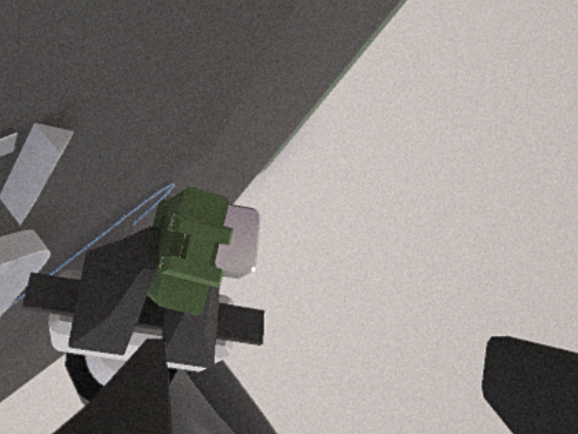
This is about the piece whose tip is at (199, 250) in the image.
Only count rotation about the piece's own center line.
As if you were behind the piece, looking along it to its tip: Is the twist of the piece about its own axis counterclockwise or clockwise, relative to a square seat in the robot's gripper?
Counterclockwise

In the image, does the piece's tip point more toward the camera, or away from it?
Toward

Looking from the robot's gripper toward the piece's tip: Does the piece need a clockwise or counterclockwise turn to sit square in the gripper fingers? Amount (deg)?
5 degrees clockwise
